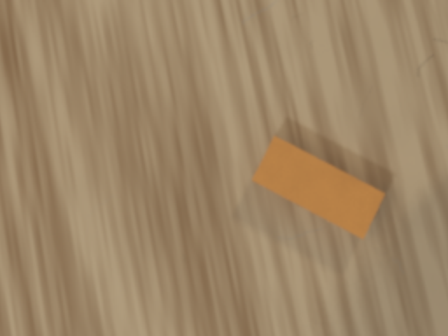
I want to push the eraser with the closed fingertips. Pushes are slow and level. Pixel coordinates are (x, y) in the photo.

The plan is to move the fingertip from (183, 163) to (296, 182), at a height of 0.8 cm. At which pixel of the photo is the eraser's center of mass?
(317, 186)

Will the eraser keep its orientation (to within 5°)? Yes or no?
Yes
